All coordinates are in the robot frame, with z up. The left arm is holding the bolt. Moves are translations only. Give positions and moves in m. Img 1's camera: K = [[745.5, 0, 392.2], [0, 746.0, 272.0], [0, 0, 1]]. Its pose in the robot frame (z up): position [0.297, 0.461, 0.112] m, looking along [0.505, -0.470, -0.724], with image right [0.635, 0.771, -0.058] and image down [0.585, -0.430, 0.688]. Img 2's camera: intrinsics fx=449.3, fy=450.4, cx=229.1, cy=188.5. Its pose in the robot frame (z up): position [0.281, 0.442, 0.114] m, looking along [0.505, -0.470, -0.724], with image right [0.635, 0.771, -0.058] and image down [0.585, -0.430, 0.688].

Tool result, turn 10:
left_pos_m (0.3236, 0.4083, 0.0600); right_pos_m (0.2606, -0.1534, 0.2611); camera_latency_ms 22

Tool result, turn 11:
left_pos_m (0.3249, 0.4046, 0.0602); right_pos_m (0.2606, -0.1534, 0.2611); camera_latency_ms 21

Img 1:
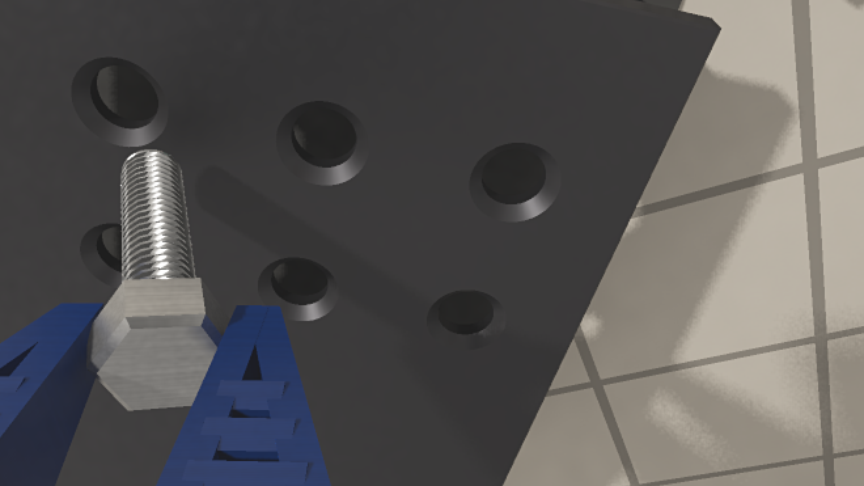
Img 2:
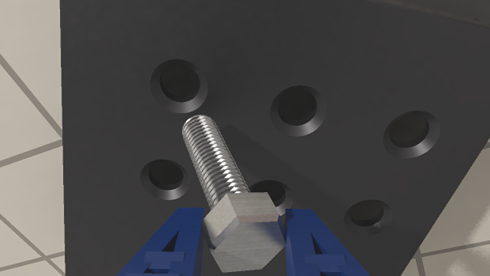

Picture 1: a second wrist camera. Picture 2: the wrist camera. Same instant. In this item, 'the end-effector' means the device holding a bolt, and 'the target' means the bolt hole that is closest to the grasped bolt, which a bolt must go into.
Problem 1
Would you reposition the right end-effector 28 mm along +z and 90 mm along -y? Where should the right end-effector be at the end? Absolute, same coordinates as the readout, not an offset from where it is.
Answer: (0.2606, -0.2434, 0.2891)
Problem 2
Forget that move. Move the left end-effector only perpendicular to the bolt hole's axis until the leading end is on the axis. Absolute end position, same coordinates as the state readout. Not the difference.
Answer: (0.3163, 0.4055, 0.0595)
